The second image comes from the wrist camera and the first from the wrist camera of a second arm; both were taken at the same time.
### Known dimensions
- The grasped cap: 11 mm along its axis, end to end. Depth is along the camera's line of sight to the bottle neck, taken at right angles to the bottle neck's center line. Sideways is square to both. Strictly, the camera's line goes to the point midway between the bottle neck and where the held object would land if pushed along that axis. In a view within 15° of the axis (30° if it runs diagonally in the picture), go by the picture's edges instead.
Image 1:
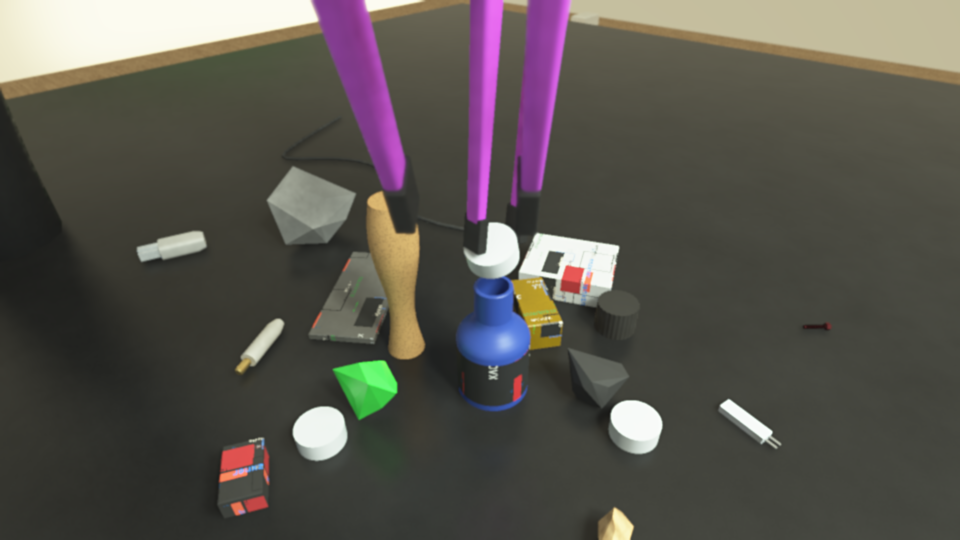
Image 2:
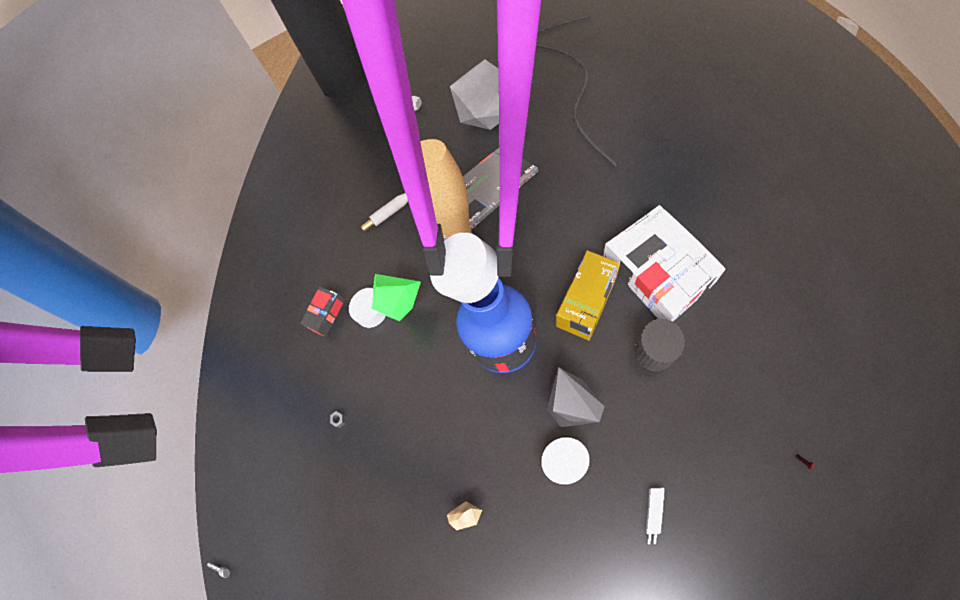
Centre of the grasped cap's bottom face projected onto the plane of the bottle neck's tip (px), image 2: (480, 290)
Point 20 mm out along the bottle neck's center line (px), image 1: (493, 254)

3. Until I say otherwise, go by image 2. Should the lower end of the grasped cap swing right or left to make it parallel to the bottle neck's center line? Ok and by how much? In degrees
Left, 21 degrees

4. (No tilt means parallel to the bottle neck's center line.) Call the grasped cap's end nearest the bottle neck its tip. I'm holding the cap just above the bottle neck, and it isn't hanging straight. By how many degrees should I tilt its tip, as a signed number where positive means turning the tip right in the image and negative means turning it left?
-21°
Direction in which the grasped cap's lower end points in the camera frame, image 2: [0.50, 0.23, 0.83]
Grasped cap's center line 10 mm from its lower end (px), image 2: (458, 264)
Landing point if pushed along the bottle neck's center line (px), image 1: (493, 285)

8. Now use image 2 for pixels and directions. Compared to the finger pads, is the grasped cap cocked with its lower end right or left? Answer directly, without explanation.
Right
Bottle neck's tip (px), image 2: (480, 290)
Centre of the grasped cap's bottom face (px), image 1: (493, 257)
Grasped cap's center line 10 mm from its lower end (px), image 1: (490, 245)
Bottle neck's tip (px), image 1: (493, 285)
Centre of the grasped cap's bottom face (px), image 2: (471, 272)
